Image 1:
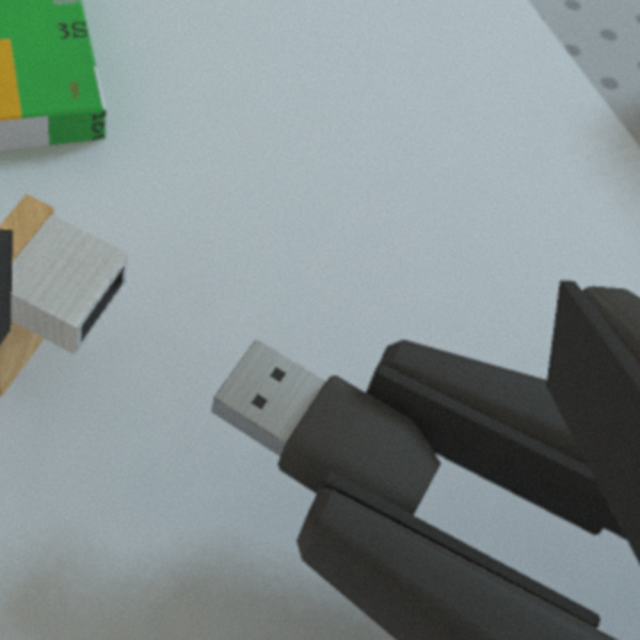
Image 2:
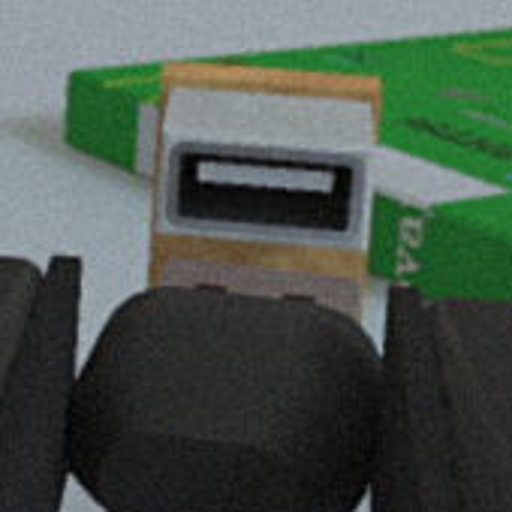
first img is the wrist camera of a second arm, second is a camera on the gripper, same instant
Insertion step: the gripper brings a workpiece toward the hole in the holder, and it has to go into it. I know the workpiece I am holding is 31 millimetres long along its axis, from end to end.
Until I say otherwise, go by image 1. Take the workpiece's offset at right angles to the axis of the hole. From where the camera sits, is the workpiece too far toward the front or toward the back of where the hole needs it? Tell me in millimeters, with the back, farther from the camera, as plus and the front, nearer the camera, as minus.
+0.8 mm
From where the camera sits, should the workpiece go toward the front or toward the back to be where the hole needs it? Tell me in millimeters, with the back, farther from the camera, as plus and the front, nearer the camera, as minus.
-0.8 mm
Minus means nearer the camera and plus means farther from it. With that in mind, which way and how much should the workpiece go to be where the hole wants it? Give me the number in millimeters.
-0.8 mm
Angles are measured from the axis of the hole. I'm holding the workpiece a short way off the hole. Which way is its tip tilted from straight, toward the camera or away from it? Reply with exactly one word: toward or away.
away
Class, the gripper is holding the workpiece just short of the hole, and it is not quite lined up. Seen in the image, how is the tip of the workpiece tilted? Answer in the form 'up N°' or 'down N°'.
up 5°
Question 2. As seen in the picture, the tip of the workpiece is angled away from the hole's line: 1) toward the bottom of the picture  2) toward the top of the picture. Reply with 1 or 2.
2
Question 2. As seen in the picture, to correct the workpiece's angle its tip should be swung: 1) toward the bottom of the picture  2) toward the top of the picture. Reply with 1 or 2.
1
